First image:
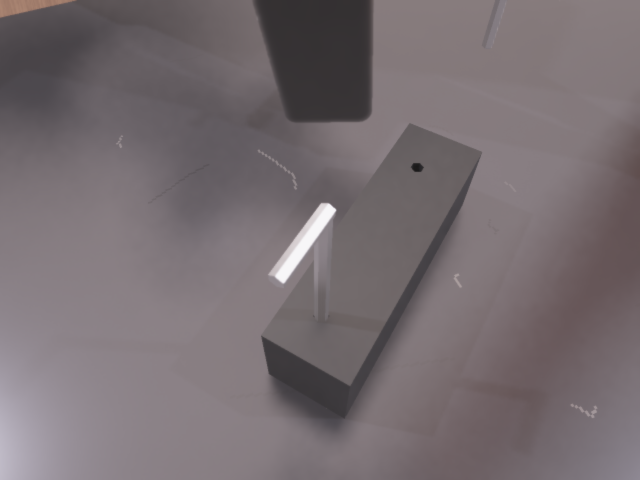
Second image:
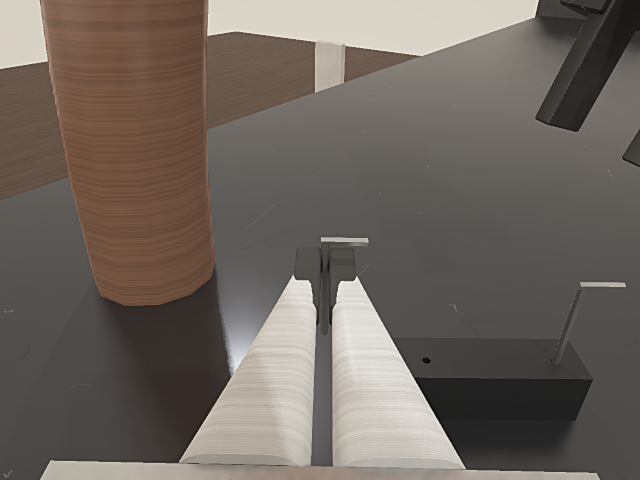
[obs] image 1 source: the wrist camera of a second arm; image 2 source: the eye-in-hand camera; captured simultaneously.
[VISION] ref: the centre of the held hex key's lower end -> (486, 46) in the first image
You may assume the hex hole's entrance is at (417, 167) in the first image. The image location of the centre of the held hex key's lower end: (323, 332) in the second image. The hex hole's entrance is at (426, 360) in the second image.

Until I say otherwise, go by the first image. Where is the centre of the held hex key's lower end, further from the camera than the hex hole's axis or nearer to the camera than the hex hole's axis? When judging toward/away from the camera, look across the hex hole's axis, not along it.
further
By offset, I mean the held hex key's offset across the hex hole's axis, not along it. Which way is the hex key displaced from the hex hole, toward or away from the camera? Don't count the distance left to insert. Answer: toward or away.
away
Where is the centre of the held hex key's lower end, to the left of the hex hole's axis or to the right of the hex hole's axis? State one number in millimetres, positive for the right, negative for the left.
9.8
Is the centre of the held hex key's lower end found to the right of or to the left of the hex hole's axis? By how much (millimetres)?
9.8 mm right
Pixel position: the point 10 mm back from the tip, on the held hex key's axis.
(496, 15)
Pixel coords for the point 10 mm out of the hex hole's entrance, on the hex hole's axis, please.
(423, 142)
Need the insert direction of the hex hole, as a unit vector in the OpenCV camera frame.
[-0.01, 0.56, 0.83]
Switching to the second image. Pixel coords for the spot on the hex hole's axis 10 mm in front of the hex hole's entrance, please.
(429, 342)
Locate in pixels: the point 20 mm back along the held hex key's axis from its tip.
(324, 292)
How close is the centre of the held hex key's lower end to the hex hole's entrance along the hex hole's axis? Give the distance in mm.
13.5 mm
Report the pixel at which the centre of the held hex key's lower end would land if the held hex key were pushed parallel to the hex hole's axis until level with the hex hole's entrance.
(323, 357)
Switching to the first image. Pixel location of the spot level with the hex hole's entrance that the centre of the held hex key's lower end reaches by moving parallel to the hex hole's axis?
(475, 82)
